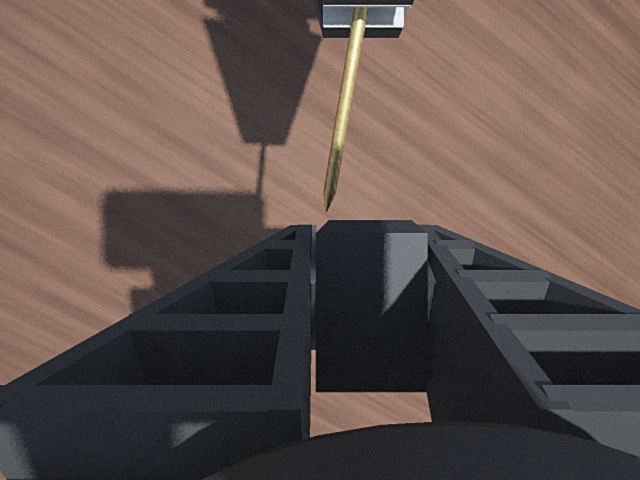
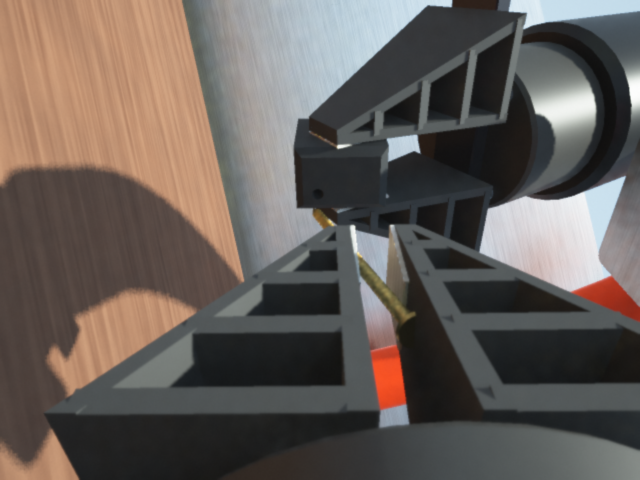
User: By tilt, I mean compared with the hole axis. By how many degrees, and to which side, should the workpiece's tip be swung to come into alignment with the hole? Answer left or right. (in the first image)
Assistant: 10 degrees, right

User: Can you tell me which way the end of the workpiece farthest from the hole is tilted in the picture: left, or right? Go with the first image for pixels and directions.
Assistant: Right

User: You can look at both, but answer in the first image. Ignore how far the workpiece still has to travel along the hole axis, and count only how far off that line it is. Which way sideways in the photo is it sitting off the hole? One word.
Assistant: left

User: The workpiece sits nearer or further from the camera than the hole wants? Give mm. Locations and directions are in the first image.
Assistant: Further, 1.2 mm.

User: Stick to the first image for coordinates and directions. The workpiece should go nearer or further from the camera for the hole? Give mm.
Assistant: Nearer, 1.2 mm.

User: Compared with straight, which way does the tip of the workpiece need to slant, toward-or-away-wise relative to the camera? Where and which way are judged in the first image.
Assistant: Toward the camera
